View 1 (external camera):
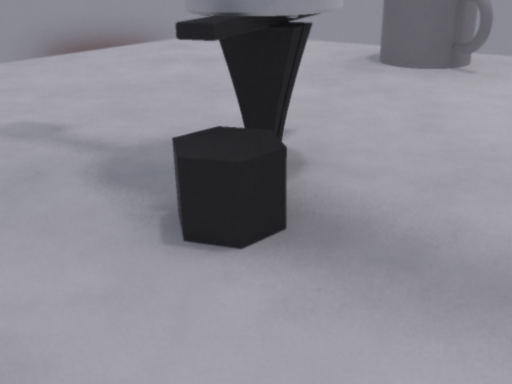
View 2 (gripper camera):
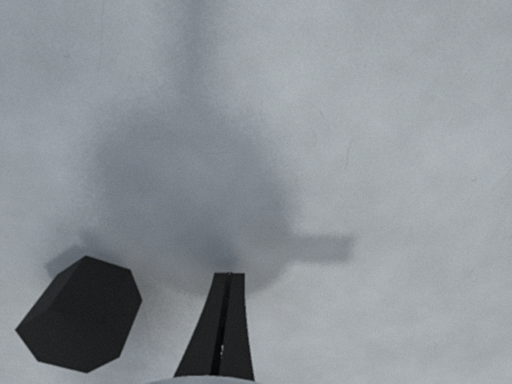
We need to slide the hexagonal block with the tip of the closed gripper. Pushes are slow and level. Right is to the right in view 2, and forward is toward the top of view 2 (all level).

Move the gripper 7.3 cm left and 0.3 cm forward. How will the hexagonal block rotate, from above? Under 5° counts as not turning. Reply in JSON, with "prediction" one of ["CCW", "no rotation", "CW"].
{"prediction": "CCW"}
